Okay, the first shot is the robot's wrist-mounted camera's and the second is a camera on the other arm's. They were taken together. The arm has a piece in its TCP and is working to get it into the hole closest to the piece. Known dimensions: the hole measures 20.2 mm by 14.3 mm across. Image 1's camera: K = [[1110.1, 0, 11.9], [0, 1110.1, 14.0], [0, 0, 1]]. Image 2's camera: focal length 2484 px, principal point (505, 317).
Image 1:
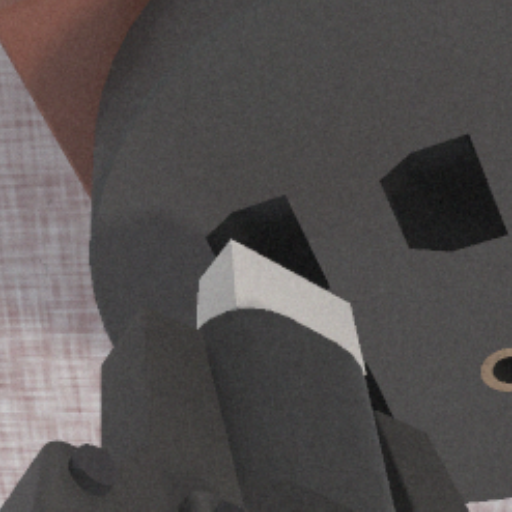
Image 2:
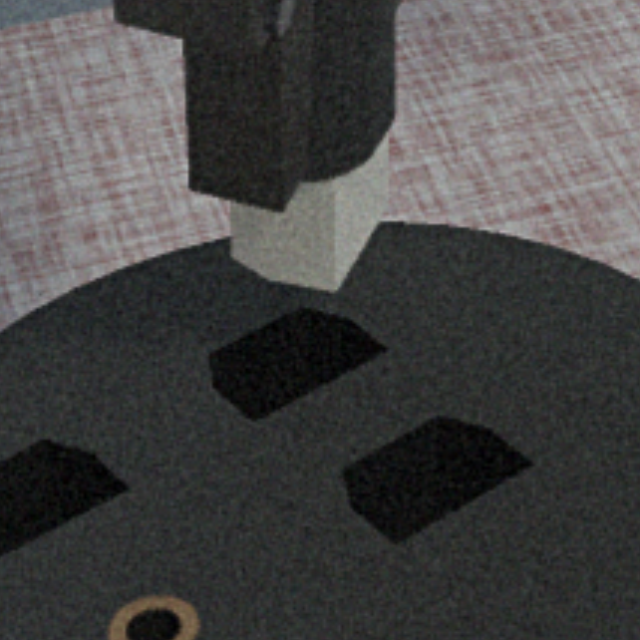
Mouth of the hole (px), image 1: (265, 256)
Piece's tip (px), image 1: (263, 303)
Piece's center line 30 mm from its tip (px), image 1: (281, 461)
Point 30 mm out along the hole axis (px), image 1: (288, 403)
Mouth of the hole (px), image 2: (288, 357)
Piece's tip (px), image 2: (308, 238)
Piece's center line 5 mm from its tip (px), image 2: (307, 203)
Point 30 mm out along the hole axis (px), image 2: (261, 155)
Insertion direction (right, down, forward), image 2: [0.05, 0.78, 0.62]
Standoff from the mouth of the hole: 16 mm
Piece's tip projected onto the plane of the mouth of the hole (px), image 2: (320, 340)
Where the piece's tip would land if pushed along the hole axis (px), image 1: (252, 234)
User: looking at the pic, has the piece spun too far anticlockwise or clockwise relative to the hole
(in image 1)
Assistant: anticlockwise
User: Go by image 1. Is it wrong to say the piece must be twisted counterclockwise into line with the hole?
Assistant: Yes
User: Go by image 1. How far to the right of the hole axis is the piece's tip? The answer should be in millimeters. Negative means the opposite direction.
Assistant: -1
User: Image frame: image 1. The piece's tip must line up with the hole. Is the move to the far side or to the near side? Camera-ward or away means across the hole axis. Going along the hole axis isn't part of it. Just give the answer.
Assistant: Far side
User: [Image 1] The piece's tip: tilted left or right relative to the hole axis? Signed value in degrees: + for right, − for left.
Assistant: 1
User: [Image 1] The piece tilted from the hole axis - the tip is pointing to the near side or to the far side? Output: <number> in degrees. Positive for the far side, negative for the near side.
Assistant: 5
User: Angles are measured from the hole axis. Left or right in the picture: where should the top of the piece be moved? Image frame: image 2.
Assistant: Left
